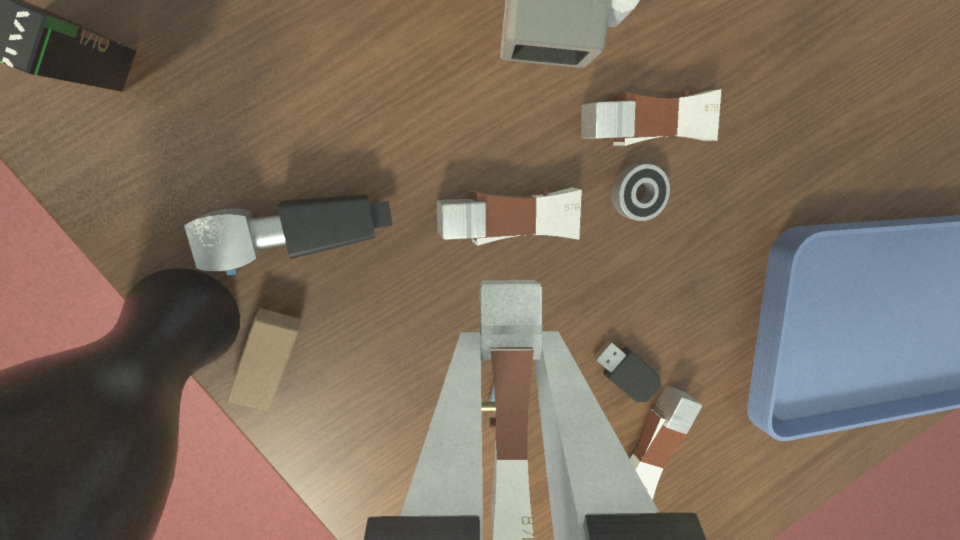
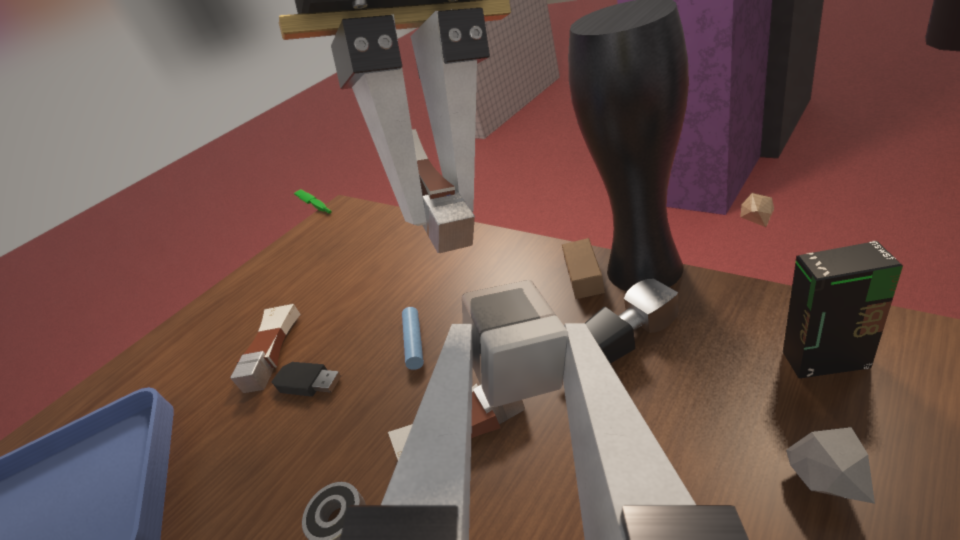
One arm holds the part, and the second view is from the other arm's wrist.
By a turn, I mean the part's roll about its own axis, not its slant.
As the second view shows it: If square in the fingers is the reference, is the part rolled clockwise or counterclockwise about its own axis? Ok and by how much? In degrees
Clockwise, 0.8°
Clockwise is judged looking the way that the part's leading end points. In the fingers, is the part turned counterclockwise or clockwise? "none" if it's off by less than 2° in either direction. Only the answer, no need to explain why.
none
